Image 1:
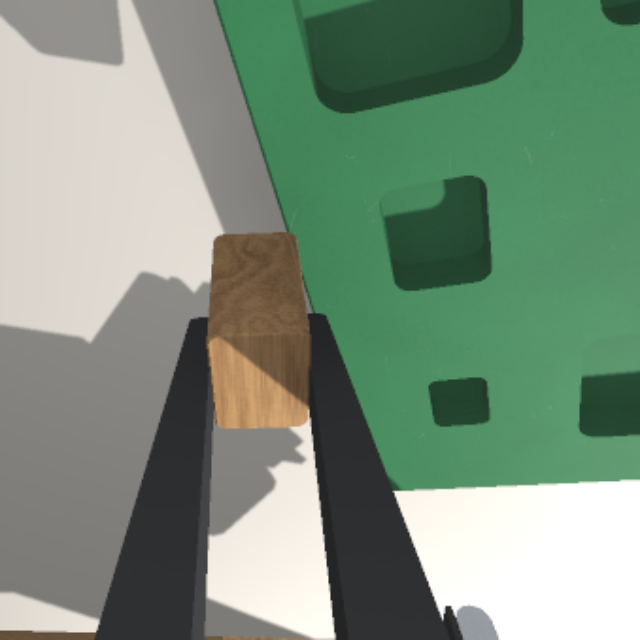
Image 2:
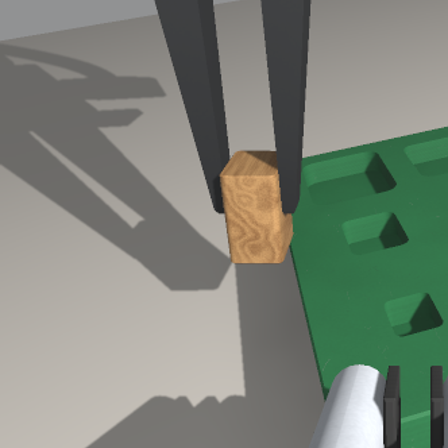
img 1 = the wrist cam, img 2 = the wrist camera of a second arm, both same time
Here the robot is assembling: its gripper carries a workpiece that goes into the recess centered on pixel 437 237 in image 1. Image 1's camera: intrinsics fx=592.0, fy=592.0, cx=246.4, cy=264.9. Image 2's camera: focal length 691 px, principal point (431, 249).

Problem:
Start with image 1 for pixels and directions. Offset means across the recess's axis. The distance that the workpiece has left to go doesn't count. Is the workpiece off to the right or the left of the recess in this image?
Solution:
The left
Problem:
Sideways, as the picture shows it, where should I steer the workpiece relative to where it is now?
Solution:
Further right
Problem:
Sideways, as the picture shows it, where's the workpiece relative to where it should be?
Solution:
Too far left
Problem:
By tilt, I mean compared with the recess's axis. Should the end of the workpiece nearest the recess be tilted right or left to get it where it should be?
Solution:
right
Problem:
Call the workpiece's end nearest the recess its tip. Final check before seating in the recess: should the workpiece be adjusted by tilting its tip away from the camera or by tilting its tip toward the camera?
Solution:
It should be adjusted by tilting its tip 2° toward the camera.
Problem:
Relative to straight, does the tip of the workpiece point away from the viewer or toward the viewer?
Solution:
away
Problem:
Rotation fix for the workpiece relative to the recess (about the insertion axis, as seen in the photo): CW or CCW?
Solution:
CCW
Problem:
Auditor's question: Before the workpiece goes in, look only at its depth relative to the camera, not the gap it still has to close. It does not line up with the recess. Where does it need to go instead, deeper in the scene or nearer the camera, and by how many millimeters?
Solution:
Nearer the camera, 7.6 mm
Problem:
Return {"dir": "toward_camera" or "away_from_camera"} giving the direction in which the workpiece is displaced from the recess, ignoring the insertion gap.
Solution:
{"dir": "away_from_camera"}
